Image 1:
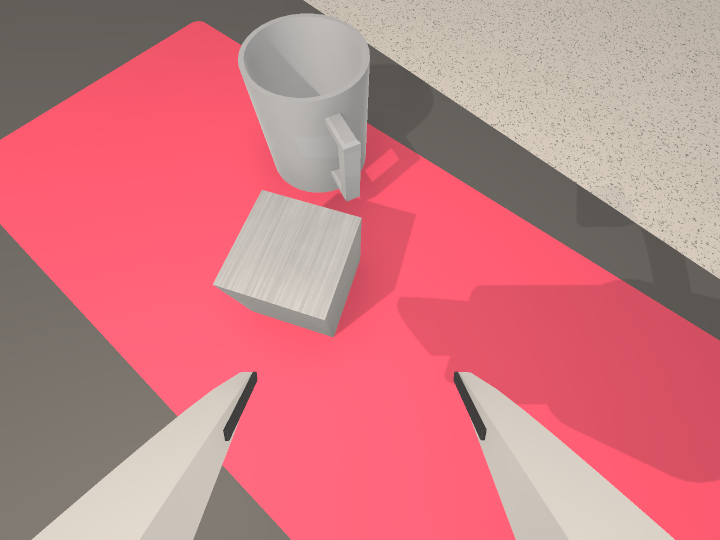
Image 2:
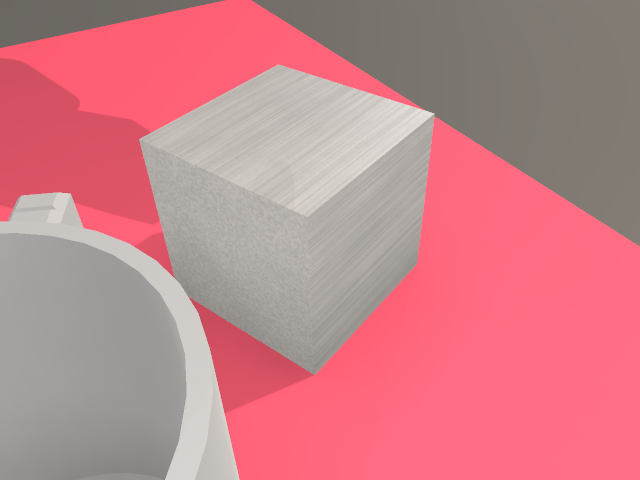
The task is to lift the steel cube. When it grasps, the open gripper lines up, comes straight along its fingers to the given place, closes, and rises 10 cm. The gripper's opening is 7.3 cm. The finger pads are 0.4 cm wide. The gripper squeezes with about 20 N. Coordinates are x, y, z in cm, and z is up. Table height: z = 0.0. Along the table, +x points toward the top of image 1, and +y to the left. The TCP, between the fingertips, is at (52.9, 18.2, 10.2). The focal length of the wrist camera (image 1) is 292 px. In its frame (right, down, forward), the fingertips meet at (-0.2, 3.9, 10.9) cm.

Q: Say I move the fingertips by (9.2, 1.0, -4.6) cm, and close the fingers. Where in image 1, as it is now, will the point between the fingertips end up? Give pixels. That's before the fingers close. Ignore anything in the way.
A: (340, 221)

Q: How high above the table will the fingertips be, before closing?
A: 5.6 cm

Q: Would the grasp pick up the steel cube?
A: No
